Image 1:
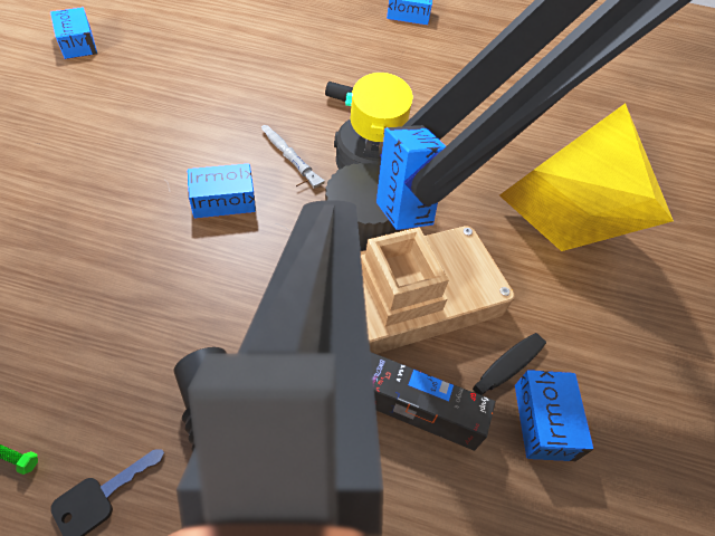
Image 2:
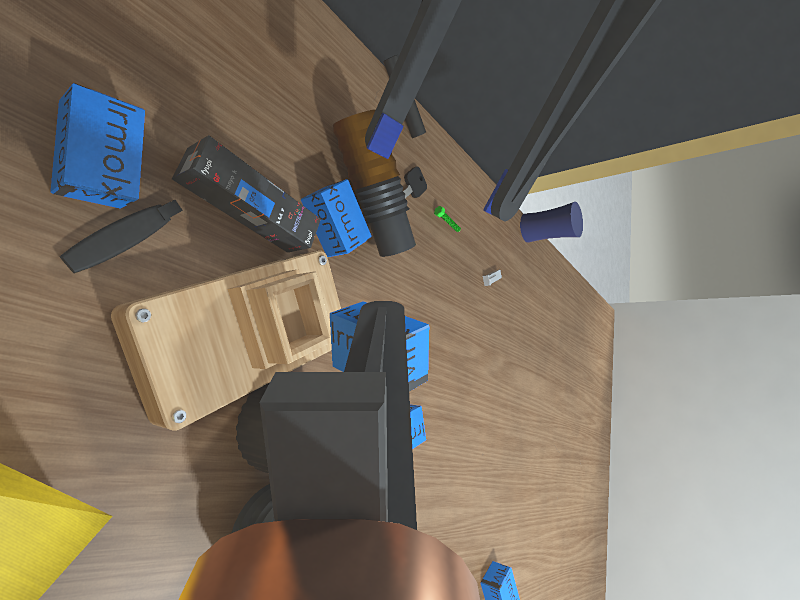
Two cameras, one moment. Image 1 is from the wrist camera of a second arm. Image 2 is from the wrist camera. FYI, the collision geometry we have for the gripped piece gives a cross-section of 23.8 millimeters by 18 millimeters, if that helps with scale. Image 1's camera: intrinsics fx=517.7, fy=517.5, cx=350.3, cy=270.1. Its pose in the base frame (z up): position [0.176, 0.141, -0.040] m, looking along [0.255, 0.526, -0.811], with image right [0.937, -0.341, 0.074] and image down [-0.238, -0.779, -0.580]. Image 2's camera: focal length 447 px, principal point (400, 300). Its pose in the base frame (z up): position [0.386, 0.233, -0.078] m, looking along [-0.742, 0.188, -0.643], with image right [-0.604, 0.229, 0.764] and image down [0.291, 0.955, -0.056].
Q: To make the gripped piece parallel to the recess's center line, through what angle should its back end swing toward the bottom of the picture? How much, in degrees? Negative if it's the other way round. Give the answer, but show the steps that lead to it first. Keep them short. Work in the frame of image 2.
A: Leading end at (346, 333)
30 mm back along its center line: (399, 355)
If it were straight, that would be at (401, 332)
The difference has a component of 23.3 px toward the bottom of the picture
At about 2.68 px/mm, that's 23.3 / 2.68 = 8.7 mm
Its back end leans asin(8.7 / 30) = 17° that way, so its leading end points toward the top of the picture
Final answer: -17
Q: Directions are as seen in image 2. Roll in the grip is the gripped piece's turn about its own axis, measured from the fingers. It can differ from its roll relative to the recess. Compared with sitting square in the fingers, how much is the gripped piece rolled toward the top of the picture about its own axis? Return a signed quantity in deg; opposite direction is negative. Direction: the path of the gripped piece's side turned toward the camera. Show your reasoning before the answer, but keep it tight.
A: Across its leading end, its midline runs from (345, 308) to (348, 357)
Square in the fingers, that would run from (345, 308) to (348, 357)
So it's rolled about 0°
Final answer: 0
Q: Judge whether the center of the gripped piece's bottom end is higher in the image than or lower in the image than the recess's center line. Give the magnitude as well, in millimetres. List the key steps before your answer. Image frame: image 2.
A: Leading end at (346, 333), recess at (302, 316)
Gap along the axis ≈ 23.0 mm
Pushed straight in, it lands at (311, 333)
Its miss has a component of 17.7 px toward the bottom of the picture
Scale that way ≈ 2.24 px/mm
Offset = 17.7 / 2.24 = 7.9 mm
Final answer: 7.9 mm lower
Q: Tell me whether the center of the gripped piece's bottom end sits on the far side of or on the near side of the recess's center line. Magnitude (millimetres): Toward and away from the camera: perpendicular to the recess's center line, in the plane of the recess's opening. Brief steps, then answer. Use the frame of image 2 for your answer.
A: Image 2: leading end at (346, 333), recess at (302, 316)
Image 1: leading end at (404, 214), recess at (407, 258)
Let g be the gap along the axis, d the offset away from image 2's camera, and s the offset downward in image 2
s ≈ 7.9 mm
In image 2 it looks 17.6 mm out along the axis: 0.61 g + 0.79 d - 0.03 s = 17.6
In image 1 it looks 19.0 mm out along the axis: 0.62 g - 0.24 d + 0.75 s = 19.0
Solving: g = 23.0 mm, d = 4.8 mm
Final answer: 4.8 mm to the far side
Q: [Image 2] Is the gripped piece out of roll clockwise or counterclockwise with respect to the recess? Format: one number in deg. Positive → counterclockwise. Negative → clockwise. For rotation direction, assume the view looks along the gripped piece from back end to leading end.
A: -2
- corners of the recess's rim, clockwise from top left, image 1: (380, 244), (415, 235), (436, 274), (399, 283)
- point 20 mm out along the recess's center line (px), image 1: (415, 232)
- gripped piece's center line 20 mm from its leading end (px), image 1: (410, 175)
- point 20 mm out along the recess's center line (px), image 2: (332, 314)
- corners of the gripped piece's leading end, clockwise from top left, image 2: (329, 313), (360, 302), (362, 350), (332, 363)
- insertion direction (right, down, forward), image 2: [-0.76, 0.06, 0.64]
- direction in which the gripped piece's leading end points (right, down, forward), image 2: [-0.73, -0.24, 0.64]
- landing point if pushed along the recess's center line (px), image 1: (396, 245)
